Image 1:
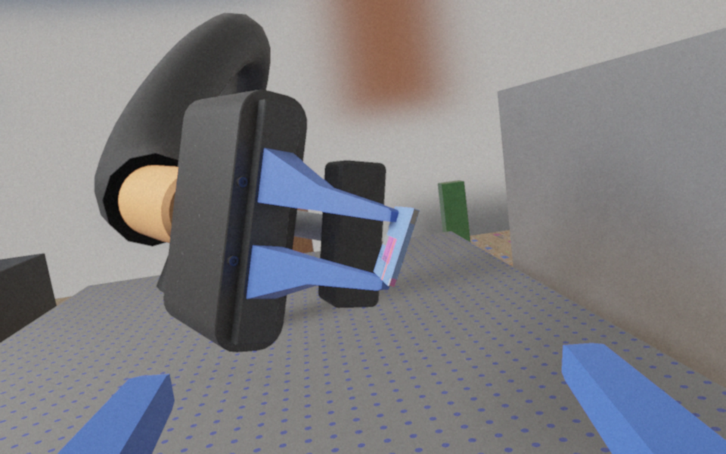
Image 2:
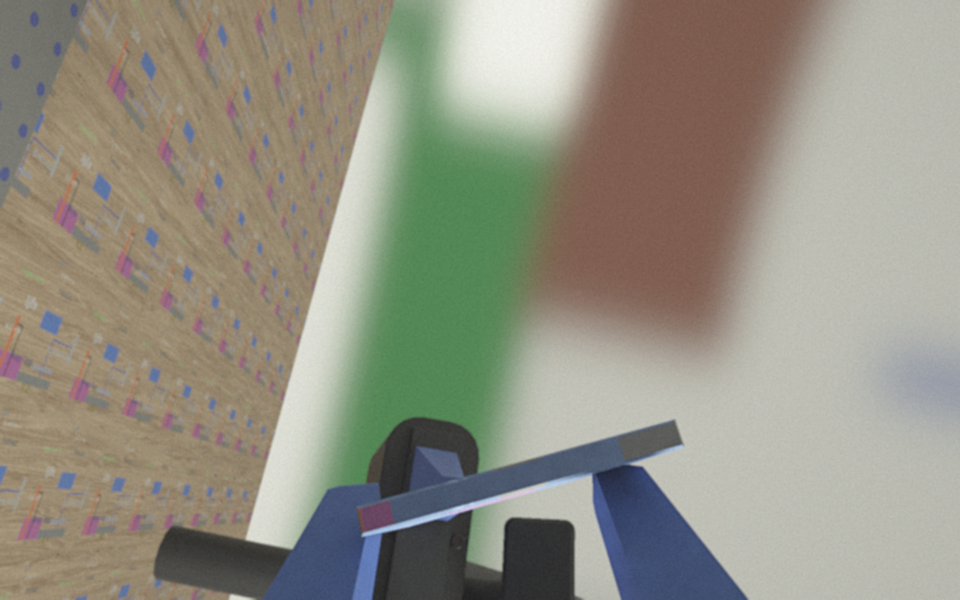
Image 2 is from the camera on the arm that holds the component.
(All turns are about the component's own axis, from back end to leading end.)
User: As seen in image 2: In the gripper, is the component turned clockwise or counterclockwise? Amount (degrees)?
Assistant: 11 degrees counterclockwise
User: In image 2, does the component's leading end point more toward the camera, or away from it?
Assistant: Away
